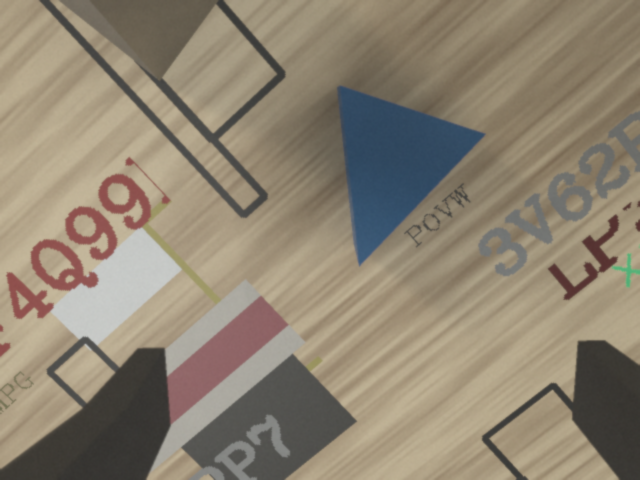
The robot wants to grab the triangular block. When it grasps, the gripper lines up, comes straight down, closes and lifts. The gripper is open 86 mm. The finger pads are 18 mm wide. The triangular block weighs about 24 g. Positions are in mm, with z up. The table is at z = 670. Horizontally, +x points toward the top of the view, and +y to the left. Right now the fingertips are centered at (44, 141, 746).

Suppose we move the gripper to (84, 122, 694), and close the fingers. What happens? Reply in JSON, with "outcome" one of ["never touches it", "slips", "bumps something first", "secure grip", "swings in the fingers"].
{"outcome": "secure grip"}

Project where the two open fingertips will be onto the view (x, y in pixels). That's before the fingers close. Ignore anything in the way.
(272, 173) and (583, 168)
